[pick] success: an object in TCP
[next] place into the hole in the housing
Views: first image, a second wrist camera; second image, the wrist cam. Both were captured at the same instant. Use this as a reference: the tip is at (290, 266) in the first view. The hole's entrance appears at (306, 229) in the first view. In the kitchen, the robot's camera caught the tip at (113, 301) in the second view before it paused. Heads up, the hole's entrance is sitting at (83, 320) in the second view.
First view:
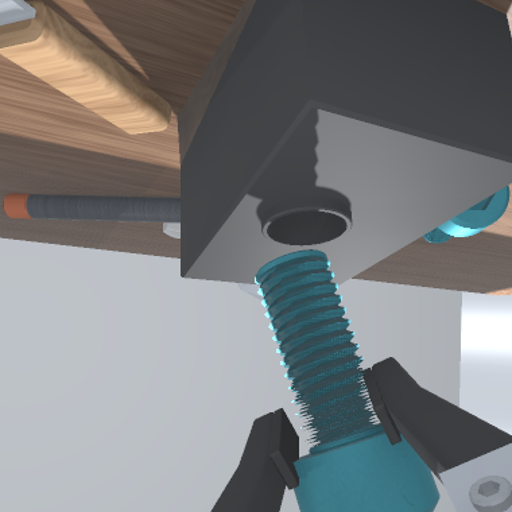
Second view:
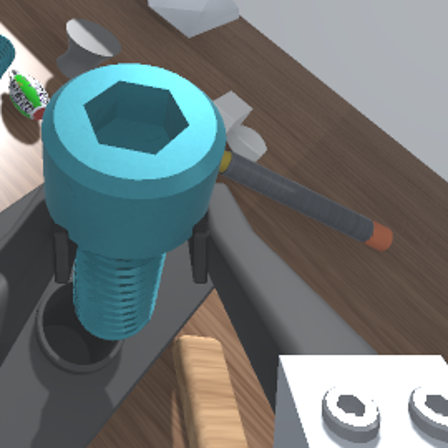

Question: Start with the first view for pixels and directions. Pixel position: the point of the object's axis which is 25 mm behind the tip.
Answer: (321, 358)

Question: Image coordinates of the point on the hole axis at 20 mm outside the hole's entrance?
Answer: (312, 305)

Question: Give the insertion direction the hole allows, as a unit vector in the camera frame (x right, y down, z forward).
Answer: [-0.06, -0.96, 0.26]

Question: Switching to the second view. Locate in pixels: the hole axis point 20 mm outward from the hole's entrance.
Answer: (105, 287)

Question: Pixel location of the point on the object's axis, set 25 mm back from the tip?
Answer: (120, 245)

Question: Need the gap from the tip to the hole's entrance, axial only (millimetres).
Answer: 8.2 mm

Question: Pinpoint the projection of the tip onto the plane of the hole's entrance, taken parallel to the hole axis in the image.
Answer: (104, 314)

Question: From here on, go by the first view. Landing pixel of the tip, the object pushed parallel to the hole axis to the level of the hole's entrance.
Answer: (288, 236)

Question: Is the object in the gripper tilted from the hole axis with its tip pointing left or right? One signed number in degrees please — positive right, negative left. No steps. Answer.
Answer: -14

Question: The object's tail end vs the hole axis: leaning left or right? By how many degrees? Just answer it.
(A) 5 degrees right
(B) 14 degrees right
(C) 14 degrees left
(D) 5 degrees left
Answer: B

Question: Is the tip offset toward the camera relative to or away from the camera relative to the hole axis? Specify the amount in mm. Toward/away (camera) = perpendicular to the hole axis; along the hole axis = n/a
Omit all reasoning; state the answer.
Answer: away, 3.4 mm

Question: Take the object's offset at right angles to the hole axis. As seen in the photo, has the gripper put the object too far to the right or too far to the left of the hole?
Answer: It has put it too far to the left.

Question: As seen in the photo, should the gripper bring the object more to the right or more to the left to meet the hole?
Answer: It should bring it more to the right.

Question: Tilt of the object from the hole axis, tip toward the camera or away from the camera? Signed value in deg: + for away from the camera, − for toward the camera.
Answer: -1

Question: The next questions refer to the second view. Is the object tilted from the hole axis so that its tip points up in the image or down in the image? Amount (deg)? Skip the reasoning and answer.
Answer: down, 4 degrees

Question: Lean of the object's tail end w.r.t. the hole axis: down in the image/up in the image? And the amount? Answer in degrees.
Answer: up, 4 degrees
